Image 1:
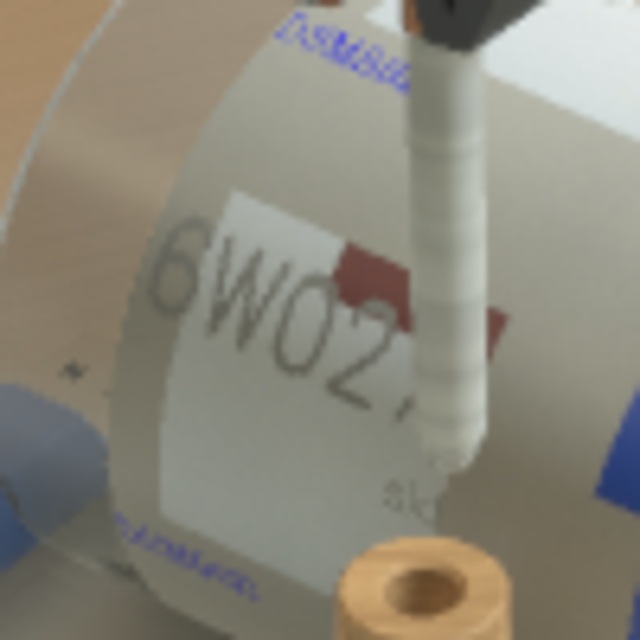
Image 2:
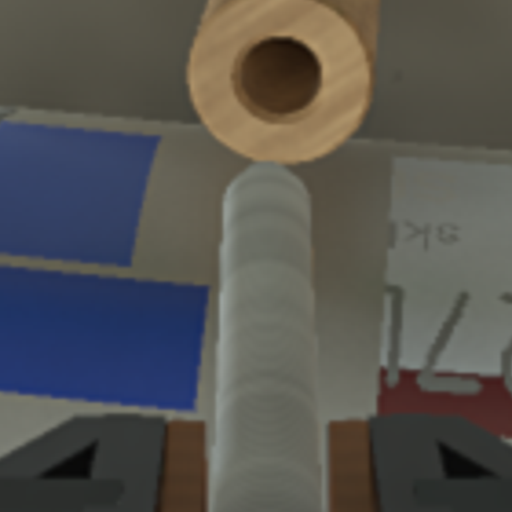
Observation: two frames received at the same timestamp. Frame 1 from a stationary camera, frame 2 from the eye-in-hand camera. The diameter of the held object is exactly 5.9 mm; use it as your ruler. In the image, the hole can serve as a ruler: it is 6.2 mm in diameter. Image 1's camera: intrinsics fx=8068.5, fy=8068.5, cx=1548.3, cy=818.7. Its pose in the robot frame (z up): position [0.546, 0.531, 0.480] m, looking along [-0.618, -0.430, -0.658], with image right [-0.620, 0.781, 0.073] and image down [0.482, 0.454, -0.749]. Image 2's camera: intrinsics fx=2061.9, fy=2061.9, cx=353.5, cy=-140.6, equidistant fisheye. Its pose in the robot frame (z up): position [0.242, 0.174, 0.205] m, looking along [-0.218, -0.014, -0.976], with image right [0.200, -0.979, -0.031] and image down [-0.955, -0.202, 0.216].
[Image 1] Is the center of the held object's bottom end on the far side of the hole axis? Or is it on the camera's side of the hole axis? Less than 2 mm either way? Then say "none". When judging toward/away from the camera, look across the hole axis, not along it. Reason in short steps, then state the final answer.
Image 1: leading end at (451, 459), hole at (422, 587)
Image 2: leading end at (266, 181), hole at (280, 78)
Let g be the gap along the axis, d the offset away from image 1's camera, and s the offset to the right in image 1
s ≈ 2.5 mm
In image 1 it looks 10.2 mm out along the axis: 0.77 g + 0.64 d = 10.2
In image 2 it looks 0.5 mm across the axis (right is positive): 0.71 d - 0.71 s = 0.5
Solving: g = 10.6 mm, d = 3.2 mm
=> Far side

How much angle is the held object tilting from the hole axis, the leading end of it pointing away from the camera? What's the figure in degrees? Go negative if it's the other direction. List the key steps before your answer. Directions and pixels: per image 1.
If it were straight, the held object would be seen about 51° from end-on
It's seen about 59° from end-on
Its rear end leans 59 - 51 = 8° away from the camera, so its leading end points towards the camera
=> -8

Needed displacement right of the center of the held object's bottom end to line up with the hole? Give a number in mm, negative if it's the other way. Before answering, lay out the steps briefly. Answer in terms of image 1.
Leading end at (451, 459), hole at (422, 587)
Gap along the axis ≈ 10.6 mm
Pushed straight in, it lands at (453, 562)
Its miss has a component of 31.4 px right
Scale that way ≈ 12.54 px/mm
Offset = 31.4 / 12.54 = 2.5 mm
=> -2.5
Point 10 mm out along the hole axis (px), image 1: (420, 491)
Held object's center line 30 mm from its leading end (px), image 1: (445, 129)
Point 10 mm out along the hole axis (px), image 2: (271, 123)
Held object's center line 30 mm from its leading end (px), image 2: (267, 425)
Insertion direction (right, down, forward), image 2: [0.03, -0.22, 0.98]
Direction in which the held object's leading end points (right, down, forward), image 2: [-0.04, -0.32, 0.95]
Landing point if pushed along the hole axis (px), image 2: (276, 129)
